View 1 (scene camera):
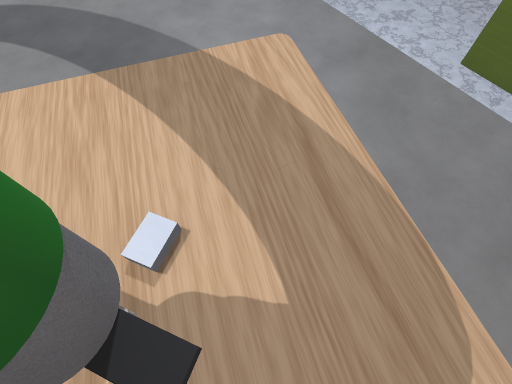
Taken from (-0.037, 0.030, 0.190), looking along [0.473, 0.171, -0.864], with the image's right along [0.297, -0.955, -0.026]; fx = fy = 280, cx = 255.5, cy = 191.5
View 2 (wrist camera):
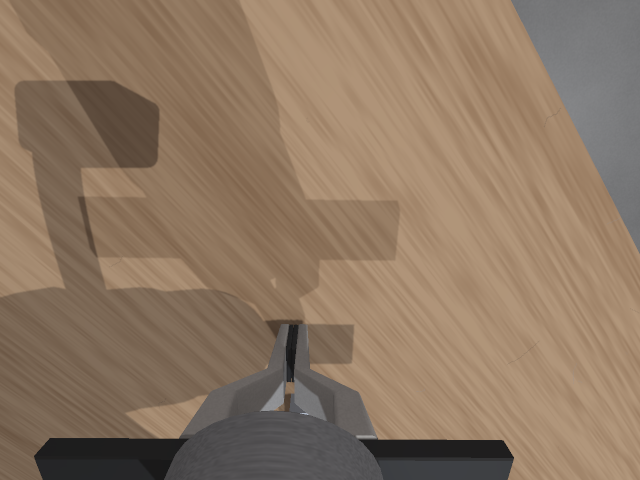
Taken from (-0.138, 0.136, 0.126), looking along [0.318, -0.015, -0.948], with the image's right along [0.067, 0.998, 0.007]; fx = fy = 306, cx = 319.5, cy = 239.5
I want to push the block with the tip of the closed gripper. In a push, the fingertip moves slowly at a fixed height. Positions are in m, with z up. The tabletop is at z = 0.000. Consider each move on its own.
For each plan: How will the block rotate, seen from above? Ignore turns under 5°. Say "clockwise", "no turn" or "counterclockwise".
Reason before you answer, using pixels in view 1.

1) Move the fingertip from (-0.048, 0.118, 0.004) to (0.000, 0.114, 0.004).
Center of mass: (152, 241)
Path: (119, 324) to (162, 252)
Looking along the push, its line passes 0.009 m right of the center of mass.
Pushing on the right turns it counterclockwise.
Answer: counterclockwise

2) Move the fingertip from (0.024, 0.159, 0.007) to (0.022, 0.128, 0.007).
Center of mass: (152, 241)
Path: (121, 205) to (157, 217)
Looking along the push, its line passes 0.017 m left of the center of mass.
Pushing on the left turns it clockwise.
Answer: clockwise

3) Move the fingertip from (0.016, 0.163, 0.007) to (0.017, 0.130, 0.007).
Center of mass: (152, 241)
Path: (111, 212) to (152, 223)
Looking along the push, its line passes 0.012 m left of the center of mass.
Pushing on the left turns it clockwise.
Answer: clockwise

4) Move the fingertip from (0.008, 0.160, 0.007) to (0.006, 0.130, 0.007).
Center of mass: (152, 241)
Path: (108, 223) to (143, 237)
The line of the push goes through the center of mass.
That leaves almost no lever to turn it.
Answer: no turn

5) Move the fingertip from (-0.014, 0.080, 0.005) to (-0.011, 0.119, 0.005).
Center of mass: (152, 241)
Path: (198, 288) to (147, 265)
Looking along the push, its line passes 0.016 m left of the center of mass.
Pushing on the left turns it clockwise.
Answer: clockwise

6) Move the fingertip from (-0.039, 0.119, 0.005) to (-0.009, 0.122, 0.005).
Center of mass: (152, 241)
Path: (125, 308) to (144, 261)
The line of the push goes through the center of mass.
That leaves almost no lever to turn it.
Answer: no turn

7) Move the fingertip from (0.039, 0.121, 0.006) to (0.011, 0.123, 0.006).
Center of mass: (152, 241)
Path: (176, 201) to (156, 234)
The line of the push goes through the center of mass.
That leaves almost no lever to turn it.
Answer: no turn

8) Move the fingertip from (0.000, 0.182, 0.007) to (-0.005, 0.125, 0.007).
Center of mass: (152, 241)
Path: (75, 225) to (142, 253)
Looking along the push, its line passes 0.010 m right of the center of mass.
Pushing on the right turns it counterclockwise.
Answer: counterclockwise
